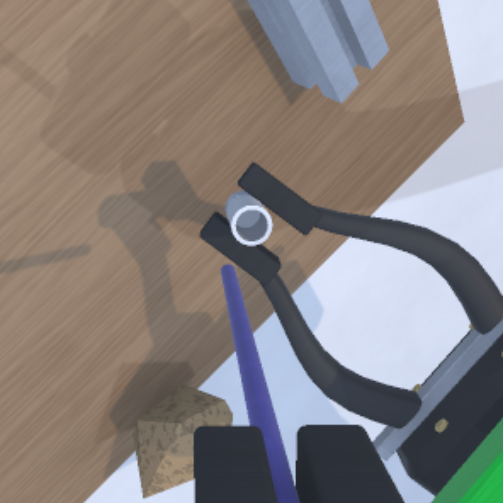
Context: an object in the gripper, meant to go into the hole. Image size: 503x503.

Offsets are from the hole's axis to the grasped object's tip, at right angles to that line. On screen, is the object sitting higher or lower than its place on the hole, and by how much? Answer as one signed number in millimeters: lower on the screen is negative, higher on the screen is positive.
-14.8 mm
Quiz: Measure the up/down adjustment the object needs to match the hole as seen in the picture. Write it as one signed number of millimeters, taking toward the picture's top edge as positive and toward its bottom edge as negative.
+14.8 mm
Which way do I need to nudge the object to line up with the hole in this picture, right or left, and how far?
Right, 7.5 mm
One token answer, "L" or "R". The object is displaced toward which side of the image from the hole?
L
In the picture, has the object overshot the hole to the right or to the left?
It has overshot to the left.
